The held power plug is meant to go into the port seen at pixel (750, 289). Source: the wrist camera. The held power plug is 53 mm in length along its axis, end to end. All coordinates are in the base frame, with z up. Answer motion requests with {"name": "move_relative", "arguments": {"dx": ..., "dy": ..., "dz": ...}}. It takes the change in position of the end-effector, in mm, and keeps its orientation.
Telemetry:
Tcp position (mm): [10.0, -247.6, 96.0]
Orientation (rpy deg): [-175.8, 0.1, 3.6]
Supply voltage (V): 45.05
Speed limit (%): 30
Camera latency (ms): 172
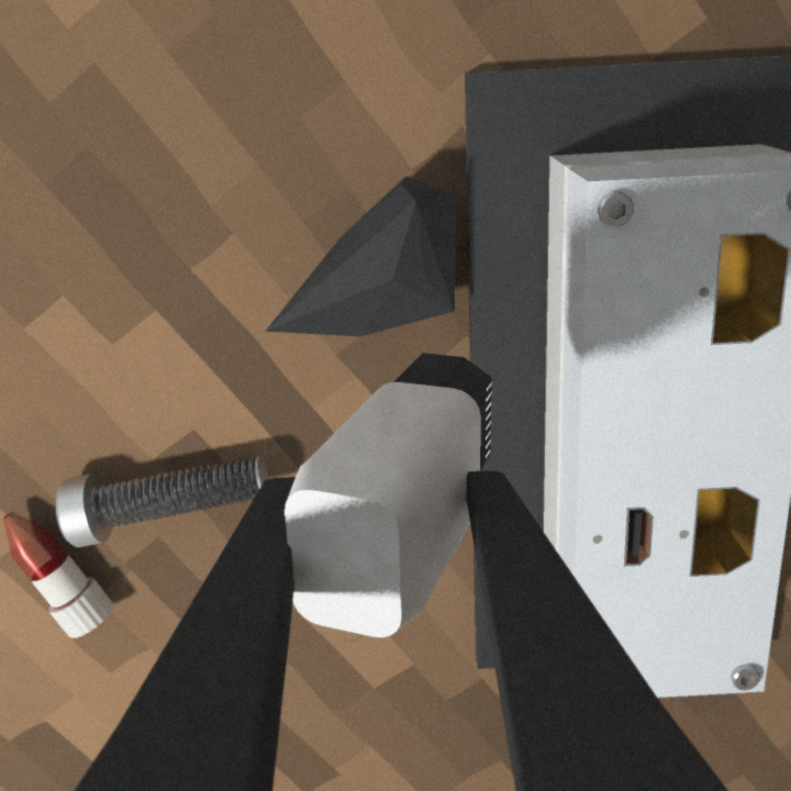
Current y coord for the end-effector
-247.6 mm
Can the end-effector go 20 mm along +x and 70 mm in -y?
{"name": "move_relative", "arguments": {"dx": 20.0, "dy": -70.0, "dz": 0.0}}
